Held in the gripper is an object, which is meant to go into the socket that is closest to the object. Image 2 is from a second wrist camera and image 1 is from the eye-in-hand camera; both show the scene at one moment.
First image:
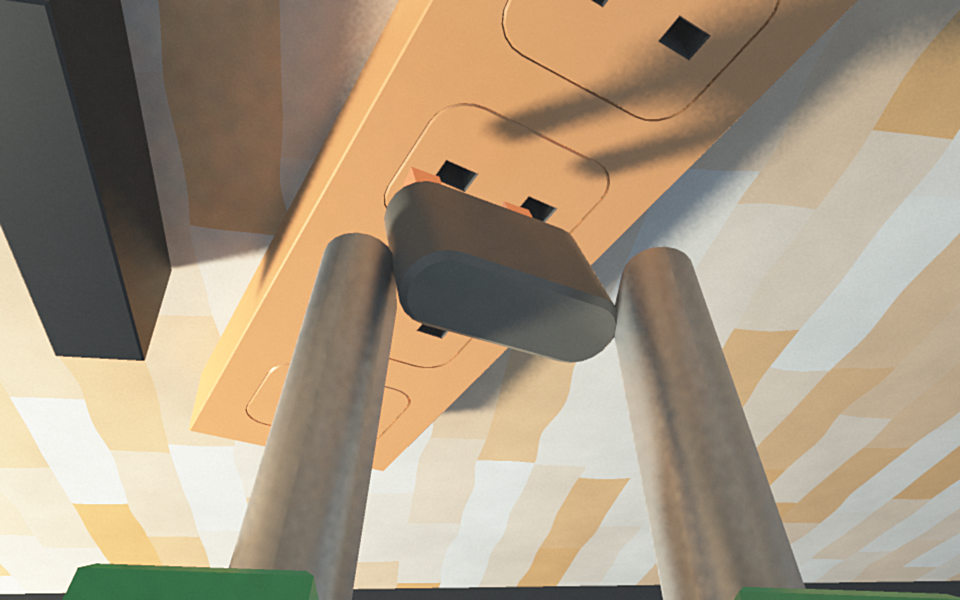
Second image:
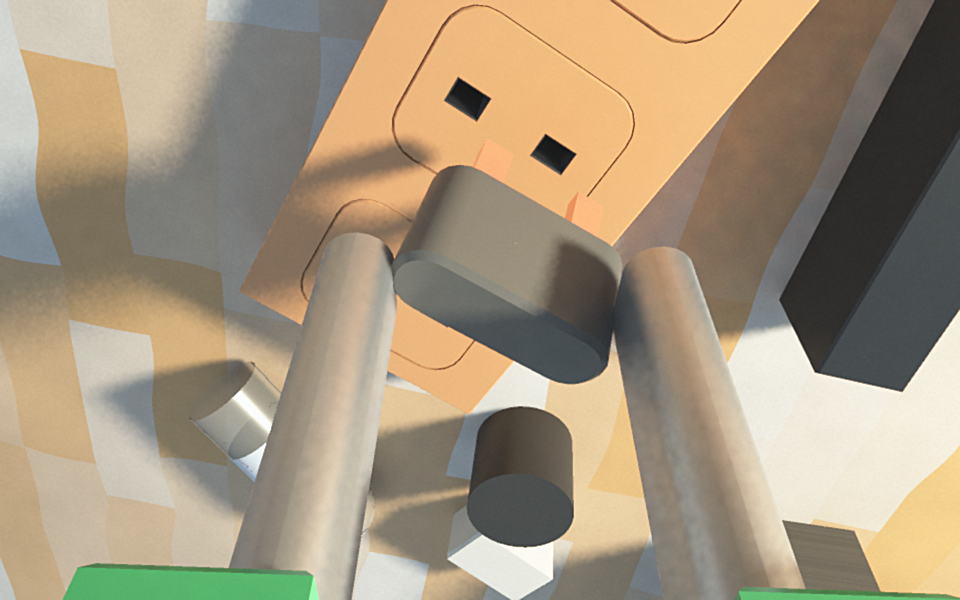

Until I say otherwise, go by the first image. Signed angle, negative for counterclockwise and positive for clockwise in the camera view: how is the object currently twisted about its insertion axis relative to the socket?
-3°
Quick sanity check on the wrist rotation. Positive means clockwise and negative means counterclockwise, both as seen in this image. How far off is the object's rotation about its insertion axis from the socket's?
-3°
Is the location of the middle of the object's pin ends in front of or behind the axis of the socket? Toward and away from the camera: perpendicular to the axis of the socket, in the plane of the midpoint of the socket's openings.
in front
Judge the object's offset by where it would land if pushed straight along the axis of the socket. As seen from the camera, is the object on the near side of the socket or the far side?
near
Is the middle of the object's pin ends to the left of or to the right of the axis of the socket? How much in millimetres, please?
left, 7 mm
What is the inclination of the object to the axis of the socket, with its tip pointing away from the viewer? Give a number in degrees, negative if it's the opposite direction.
12
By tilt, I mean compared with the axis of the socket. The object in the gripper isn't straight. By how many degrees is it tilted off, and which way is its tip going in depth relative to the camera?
12°, tip away from the camera
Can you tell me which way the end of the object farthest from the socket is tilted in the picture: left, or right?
Right
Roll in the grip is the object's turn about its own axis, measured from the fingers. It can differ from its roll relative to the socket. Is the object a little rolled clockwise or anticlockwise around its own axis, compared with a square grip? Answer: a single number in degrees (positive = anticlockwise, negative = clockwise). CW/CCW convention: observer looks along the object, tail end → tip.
-24
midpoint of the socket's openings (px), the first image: (497, 194)
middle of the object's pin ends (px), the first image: (467, 196)
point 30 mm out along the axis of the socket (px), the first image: (509, 291)
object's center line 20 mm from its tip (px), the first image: (487, 244)
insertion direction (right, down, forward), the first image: [-0.07, -0.76, 0.65]
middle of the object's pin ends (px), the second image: (541, 178)
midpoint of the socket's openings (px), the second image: (511, 127)
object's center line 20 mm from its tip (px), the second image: (523, 238)
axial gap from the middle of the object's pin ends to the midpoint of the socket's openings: 9 mm
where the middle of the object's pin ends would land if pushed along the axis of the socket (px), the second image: (542, 162)
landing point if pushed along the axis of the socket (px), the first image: (465, 169)
